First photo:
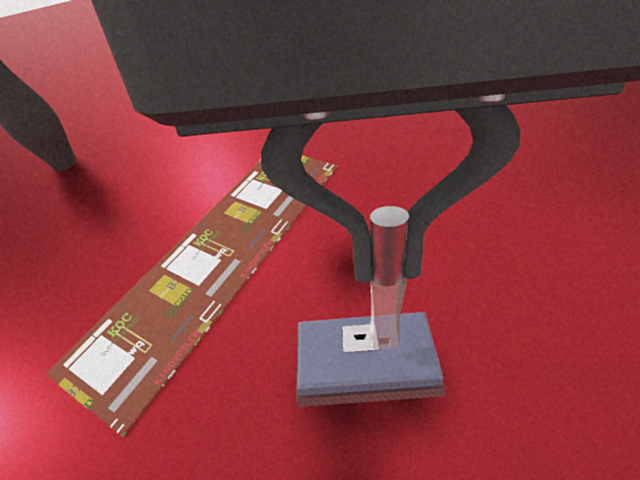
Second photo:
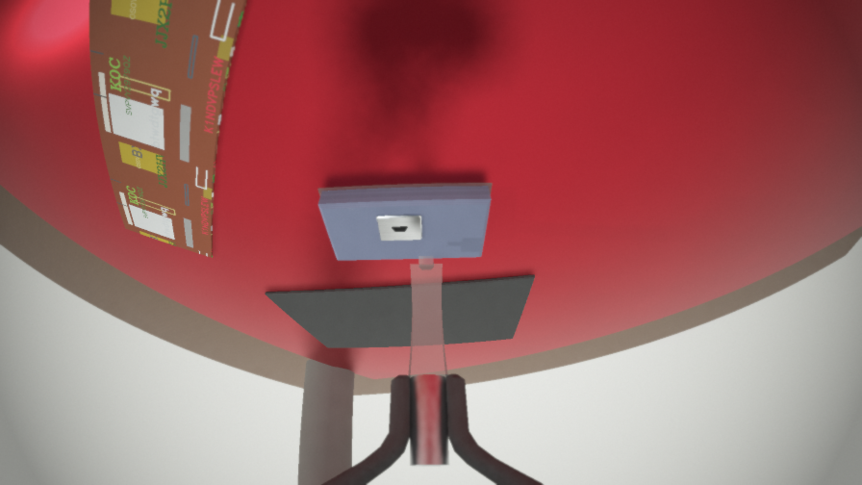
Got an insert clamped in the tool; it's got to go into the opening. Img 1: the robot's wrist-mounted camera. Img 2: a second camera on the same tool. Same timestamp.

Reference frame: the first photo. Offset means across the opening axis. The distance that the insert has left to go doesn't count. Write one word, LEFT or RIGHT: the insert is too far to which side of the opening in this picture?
RIGHT
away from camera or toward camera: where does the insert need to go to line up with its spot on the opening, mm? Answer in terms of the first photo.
away from camera, 7.7 mm
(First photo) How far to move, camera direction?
7.7 mm away from the camera.
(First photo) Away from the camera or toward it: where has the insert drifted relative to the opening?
Toward it
